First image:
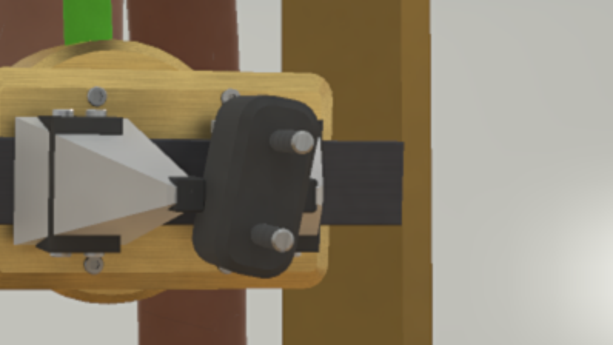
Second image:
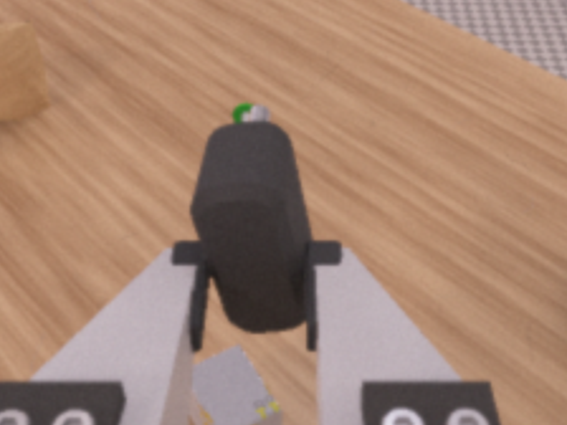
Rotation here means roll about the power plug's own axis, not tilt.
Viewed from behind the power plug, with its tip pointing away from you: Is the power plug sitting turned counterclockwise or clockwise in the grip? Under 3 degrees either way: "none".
counterclockwise
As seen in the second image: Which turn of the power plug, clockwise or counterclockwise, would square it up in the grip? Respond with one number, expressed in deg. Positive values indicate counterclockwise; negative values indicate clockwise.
-10
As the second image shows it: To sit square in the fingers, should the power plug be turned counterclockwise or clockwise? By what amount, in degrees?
10 degrees clockwise
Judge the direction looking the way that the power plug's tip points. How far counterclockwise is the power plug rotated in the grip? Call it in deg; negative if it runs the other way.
10
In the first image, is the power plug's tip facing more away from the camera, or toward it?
toward
